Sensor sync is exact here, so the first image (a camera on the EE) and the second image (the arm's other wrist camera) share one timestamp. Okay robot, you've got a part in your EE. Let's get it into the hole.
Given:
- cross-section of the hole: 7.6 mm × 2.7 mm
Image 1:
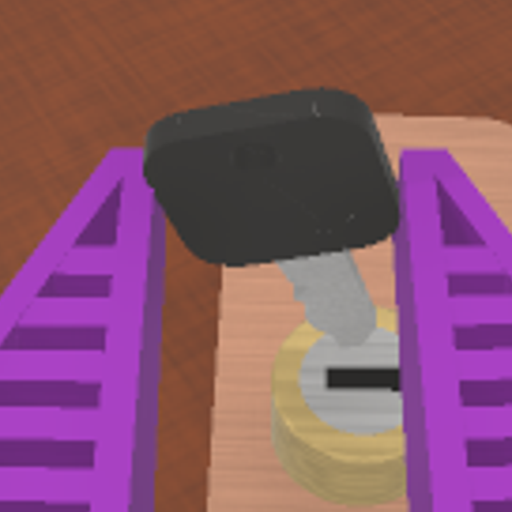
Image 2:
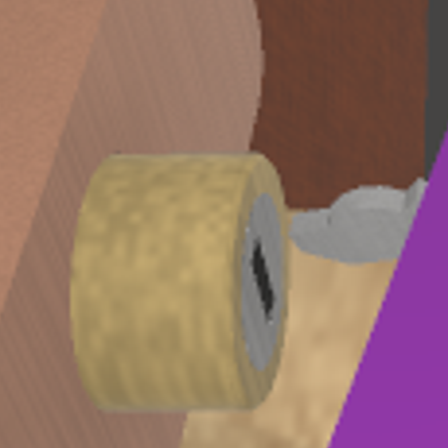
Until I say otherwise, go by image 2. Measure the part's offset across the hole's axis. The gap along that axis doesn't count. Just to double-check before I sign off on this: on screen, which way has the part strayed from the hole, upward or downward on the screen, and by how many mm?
Upward, 3.5 mm
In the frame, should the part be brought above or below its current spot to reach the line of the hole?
Below
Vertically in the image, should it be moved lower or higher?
Lower
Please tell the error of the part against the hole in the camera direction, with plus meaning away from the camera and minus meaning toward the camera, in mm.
+1.0 mm
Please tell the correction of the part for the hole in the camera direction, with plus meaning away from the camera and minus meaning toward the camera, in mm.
-1.0 mm
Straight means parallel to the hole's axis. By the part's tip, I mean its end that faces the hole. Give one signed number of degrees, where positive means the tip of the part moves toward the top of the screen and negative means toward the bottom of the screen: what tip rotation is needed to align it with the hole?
7
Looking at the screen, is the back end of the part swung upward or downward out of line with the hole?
upward
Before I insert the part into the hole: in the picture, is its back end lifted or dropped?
Lifted
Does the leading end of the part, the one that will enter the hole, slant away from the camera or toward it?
away
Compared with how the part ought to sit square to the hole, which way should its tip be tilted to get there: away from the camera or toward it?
Toward it
